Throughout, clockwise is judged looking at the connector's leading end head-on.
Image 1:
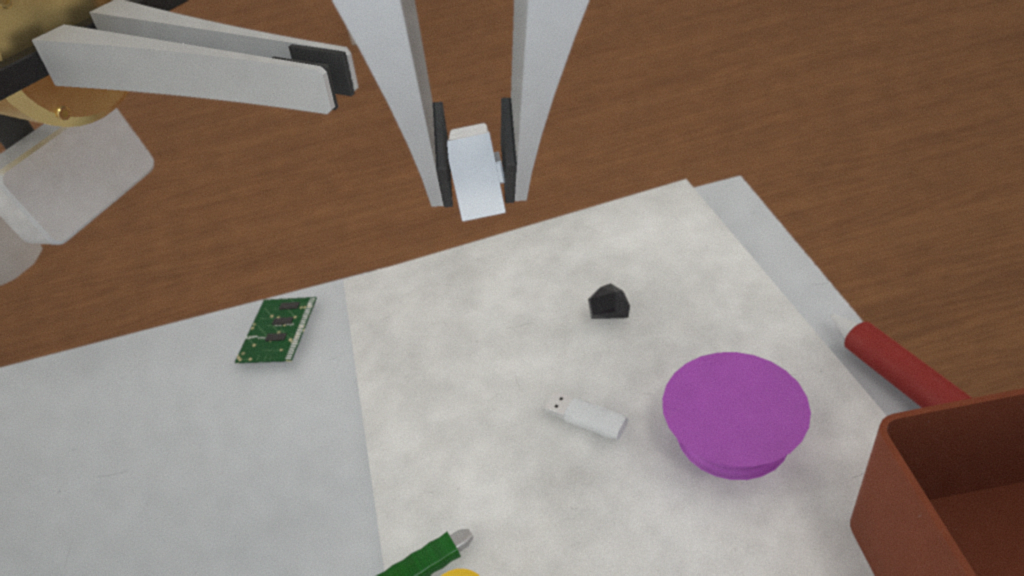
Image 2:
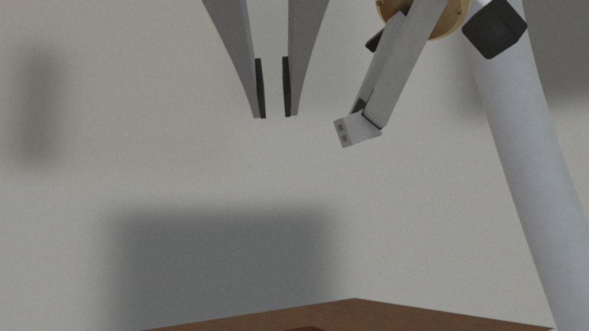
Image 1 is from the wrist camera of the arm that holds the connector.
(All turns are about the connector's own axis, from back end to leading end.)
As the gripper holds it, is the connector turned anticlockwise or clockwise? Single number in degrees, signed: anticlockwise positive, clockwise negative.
-8
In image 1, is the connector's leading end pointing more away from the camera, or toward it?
Away
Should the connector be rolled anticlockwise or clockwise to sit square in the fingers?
Anticlockwise
